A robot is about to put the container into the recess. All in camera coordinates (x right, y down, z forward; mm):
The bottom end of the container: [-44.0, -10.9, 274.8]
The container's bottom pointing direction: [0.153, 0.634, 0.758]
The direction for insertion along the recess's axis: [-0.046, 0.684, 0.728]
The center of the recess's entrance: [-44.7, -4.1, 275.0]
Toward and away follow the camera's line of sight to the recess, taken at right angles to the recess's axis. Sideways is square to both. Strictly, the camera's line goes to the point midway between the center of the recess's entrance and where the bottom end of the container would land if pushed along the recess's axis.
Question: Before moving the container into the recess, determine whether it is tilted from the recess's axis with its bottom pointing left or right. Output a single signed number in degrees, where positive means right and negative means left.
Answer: 12

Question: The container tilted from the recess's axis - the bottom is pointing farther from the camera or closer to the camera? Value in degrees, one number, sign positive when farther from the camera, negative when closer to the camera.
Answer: 1

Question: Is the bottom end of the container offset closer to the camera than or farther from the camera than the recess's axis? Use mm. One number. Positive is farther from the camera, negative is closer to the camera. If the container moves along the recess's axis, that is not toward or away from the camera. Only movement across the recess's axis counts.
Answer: 4.7

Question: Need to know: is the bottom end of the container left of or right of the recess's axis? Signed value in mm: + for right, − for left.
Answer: 1.4
